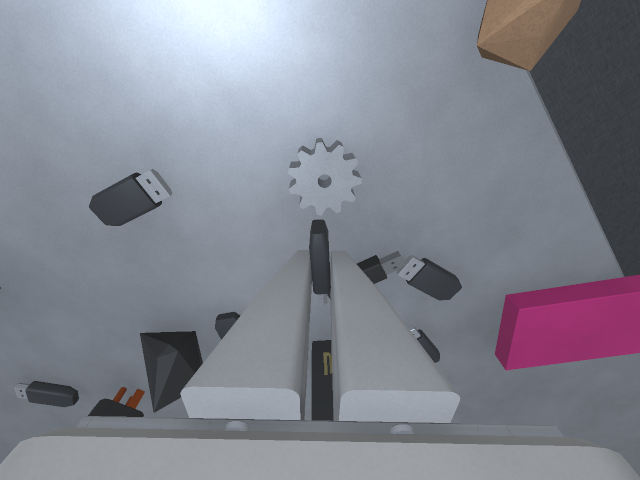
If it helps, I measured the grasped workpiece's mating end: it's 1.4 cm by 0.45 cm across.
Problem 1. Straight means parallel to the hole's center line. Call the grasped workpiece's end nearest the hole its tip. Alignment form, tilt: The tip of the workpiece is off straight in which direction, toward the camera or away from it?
The tip is off straight by 3° away from the camera.
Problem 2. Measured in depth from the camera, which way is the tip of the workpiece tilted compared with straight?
Away from the camera
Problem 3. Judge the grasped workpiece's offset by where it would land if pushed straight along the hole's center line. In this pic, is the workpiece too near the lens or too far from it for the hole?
Too far
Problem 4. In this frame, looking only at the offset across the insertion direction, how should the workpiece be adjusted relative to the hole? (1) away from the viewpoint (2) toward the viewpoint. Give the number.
2
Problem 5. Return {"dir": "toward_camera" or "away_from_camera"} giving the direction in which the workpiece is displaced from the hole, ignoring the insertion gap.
{"dir": "away_from_camera"}
